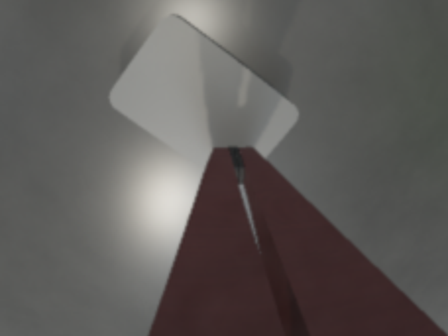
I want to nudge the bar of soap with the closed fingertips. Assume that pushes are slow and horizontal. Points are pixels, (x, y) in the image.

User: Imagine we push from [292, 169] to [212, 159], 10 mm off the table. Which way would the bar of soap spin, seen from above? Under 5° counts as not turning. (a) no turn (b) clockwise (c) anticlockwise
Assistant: b

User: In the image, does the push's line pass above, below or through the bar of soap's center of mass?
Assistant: Below it

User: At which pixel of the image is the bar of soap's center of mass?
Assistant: [204, 100]
